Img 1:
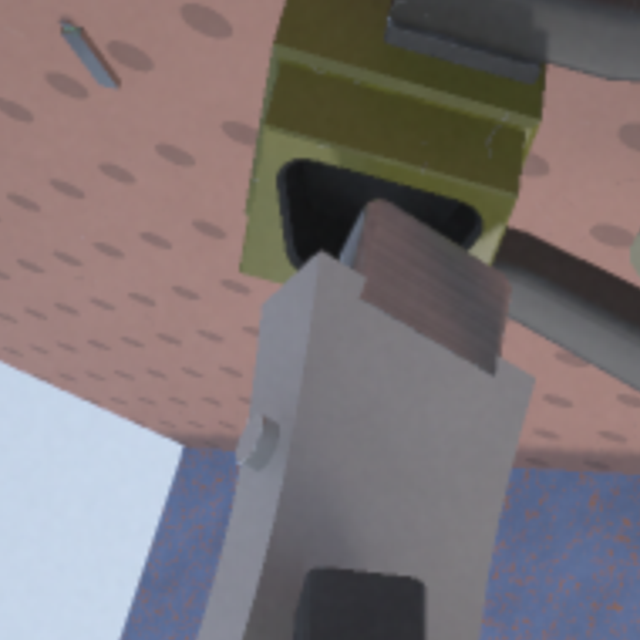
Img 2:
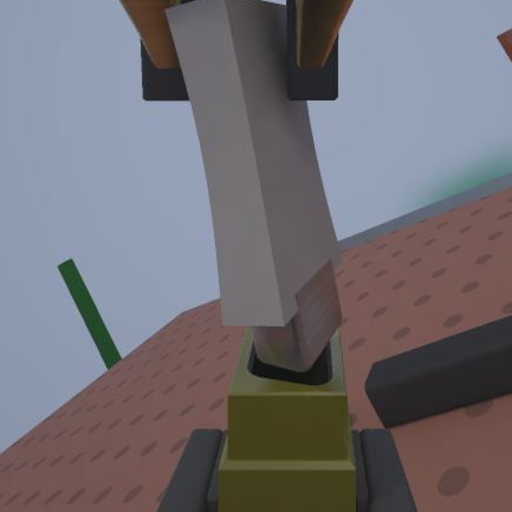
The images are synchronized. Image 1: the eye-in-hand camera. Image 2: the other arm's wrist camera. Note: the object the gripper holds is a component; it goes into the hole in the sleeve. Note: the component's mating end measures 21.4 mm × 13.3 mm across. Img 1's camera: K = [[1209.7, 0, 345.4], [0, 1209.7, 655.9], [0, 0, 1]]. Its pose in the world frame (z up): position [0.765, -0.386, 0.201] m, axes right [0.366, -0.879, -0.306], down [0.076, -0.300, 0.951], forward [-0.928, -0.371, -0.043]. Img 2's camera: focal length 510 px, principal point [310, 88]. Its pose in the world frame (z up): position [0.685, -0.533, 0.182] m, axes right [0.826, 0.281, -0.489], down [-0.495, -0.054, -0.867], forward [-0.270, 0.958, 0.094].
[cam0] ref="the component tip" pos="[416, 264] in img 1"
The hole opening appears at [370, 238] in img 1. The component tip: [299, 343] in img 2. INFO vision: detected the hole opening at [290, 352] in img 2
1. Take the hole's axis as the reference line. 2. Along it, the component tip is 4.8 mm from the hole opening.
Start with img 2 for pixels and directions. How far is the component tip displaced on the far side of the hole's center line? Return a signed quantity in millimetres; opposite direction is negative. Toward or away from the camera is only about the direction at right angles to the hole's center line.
-6.0

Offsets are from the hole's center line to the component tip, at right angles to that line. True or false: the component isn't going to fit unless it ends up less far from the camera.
False

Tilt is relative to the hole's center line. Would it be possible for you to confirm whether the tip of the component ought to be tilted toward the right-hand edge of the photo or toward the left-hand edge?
It ought to be tilted toward the left-hand edge.

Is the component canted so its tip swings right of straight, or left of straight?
Right

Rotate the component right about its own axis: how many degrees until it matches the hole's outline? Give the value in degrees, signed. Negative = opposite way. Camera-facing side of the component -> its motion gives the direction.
+23

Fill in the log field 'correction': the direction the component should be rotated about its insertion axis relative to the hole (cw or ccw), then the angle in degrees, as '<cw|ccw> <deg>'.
ccw 23
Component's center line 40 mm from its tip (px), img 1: [359, 555]
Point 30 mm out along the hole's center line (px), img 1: [335, 415]
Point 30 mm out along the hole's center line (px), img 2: [290, 216]
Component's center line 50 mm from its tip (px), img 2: [256, 108]
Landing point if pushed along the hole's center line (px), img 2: [299, 366]
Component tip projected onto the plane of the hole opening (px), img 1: [420, 237]

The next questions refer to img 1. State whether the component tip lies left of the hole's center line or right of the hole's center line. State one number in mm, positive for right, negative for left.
+6.1

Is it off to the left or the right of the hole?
right
